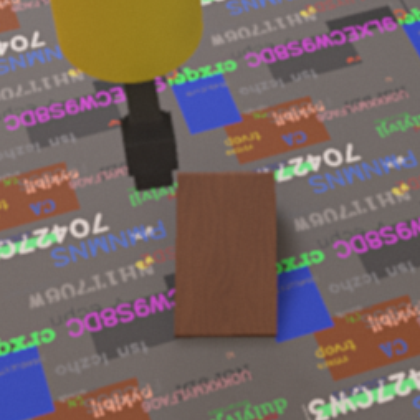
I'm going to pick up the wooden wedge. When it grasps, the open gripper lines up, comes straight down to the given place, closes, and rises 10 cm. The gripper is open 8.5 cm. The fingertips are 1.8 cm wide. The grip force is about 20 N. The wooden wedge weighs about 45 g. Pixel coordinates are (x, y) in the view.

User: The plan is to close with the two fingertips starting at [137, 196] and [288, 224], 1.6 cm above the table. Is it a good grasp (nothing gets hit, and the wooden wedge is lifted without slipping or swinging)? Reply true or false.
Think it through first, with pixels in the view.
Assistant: Way in: clear.
The fingers overlap it by 1.1 cm from their tips.
Width at the pads: 5.9 cm
Once gripped, the pads press on it about 15° from head-on.
Weight: about 45 g
Center of mass: [226, 239], 1.4 cm horizontally from the middle of where it's gripped
The pads can hold that.
Answer: true
